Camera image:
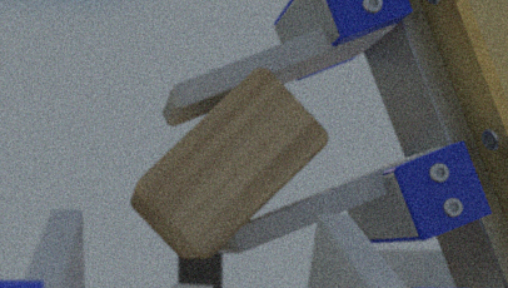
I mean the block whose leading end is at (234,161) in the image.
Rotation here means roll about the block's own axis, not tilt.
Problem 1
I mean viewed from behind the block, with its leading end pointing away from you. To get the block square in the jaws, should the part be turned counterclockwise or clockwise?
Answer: Counterclockwise
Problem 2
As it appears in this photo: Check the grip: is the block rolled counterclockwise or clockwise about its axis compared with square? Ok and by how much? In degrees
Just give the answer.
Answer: 22.1 degrees counterclockwise
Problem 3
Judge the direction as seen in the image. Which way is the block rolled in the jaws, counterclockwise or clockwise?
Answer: Counterclockwise
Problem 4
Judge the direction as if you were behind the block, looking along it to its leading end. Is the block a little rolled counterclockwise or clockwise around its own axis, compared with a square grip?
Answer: Clockwise
